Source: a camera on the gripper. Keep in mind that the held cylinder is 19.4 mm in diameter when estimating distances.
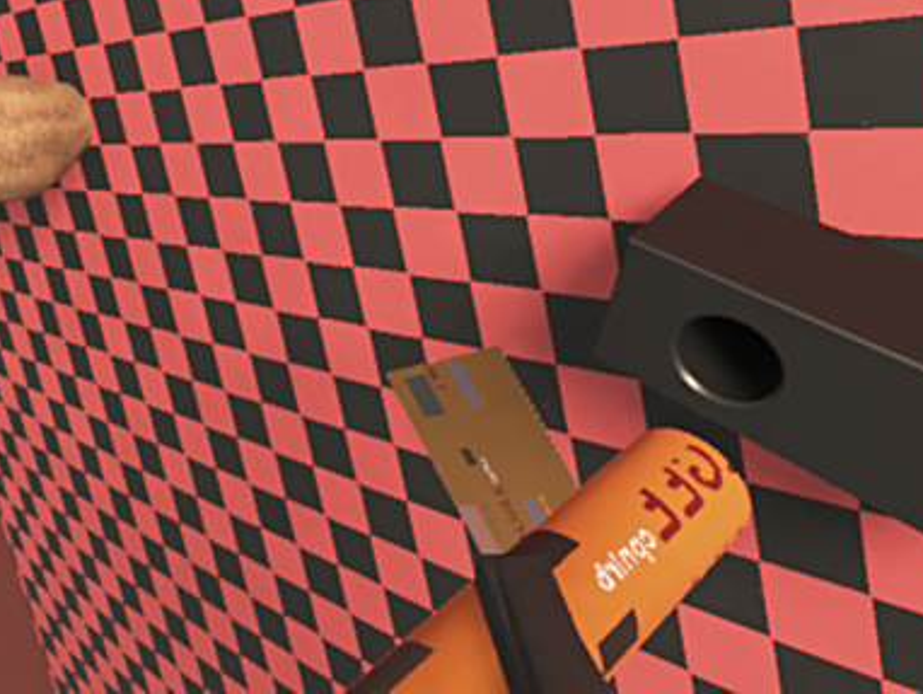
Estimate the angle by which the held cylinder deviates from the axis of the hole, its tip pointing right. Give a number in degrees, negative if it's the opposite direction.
+6
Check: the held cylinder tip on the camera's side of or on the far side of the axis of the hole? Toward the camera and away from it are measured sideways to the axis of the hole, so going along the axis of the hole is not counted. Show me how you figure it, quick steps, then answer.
Tip at [687, 483], hole at [725, 361]
Gap along the axis ≈ 44.4 mm
Pushed straight in, it lands at [769, 362]
Its miss has a component of 22.1 px towards the camera
Scale that way ≈ 4.03 px/mm
Offset = 22.1 / 4.03 = 5.5 mm
=> camera's side
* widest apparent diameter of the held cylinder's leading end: 139 px
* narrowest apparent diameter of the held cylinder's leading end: 82 px
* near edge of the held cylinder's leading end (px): [712, 449]
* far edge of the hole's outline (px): [704, 391]
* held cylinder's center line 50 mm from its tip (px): [508, 657]
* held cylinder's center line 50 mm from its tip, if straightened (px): [546, 688]
